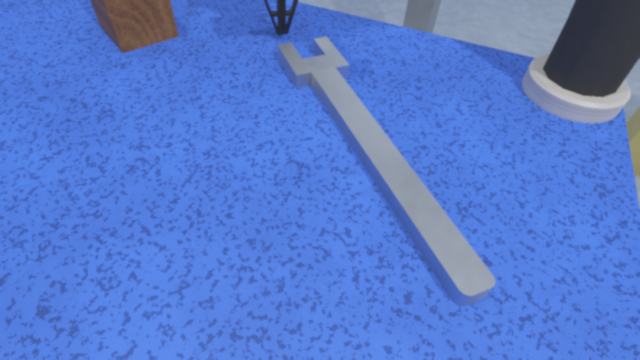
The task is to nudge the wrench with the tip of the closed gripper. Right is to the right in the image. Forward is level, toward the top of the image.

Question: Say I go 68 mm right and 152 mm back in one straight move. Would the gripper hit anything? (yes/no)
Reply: yes
